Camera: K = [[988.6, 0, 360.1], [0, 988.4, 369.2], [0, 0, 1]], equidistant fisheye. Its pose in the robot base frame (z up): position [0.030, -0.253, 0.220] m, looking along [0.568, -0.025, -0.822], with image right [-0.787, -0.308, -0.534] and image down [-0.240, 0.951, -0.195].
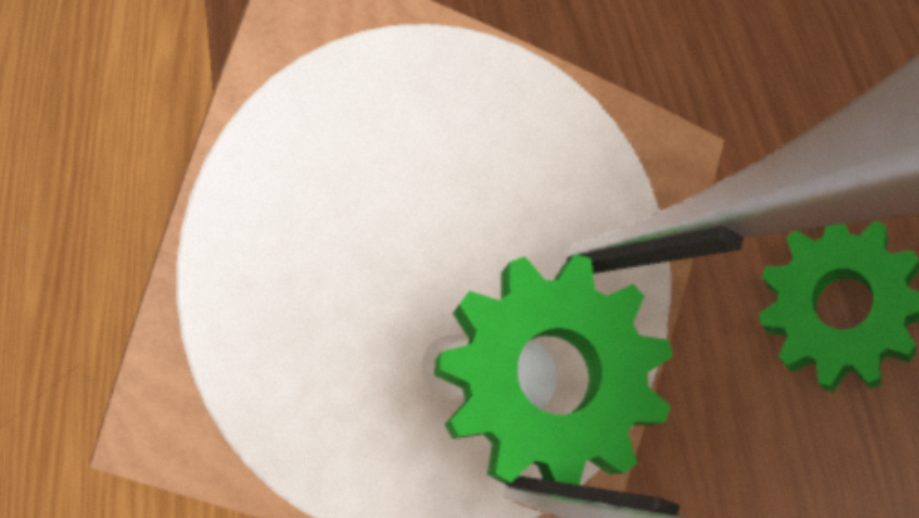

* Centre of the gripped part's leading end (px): [548, 377]
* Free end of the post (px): [522, 378]
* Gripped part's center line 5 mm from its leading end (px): [555, 373]
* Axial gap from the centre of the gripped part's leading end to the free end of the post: 11 mm
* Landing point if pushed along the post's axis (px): [521, 373]
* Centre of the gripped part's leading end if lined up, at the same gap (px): [549, 382]
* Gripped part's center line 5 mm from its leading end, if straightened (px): [561, 379]

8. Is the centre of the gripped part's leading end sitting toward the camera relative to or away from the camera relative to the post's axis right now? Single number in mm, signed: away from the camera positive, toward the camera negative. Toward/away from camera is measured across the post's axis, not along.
0

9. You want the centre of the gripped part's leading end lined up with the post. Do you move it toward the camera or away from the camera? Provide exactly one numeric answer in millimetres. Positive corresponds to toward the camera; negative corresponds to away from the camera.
0

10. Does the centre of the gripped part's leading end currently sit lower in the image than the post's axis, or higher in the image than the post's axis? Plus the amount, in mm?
Higher, 1 mm

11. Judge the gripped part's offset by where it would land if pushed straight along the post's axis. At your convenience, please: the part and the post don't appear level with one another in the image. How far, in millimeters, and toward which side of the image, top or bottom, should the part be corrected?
Toward the bottom, 1 mm

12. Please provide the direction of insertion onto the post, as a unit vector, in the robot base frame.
[0.77, 0.00, -0.64]

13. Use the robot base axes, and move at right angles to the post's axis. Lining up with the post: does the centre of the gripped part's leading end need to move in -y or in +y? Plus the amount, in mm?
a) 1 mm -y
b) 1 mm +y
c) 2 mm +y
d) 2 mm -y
b

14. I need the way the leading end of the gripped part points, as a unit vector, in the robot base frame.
[0.56, 0.10, -0.82]

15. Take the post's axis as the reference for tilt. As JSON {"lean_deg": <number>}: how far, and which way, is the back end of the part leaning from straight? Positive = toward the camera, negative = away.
{"lean_deg": 14}

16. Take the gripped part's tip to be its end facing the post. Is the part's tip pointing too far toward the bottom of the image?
Yes

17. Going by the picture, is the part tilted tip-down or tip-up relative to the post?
tip-down
